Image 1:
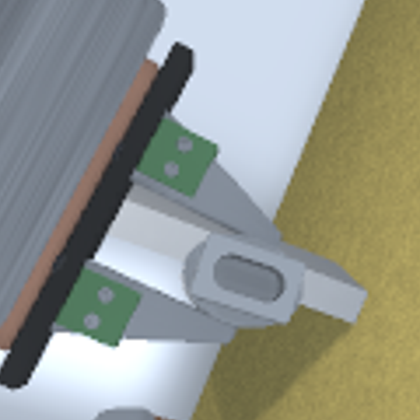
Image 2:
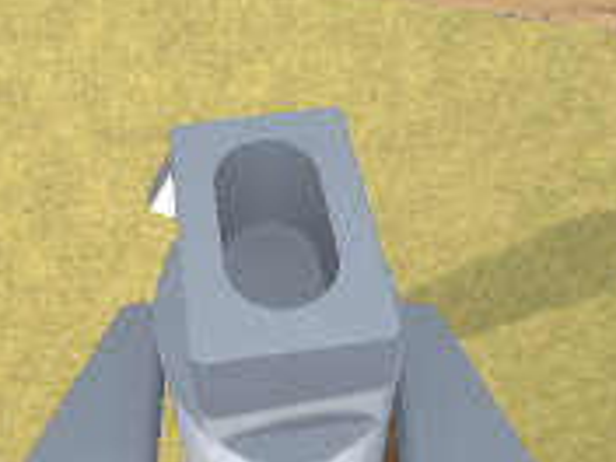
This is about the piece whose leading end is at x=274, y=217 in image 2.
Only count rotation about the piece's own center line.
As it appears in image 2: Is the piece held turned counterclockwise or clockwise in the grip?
counterclockwise

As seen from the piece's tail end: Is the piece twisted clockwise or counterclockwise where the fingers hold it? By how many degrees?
clockwise, 8 degrees
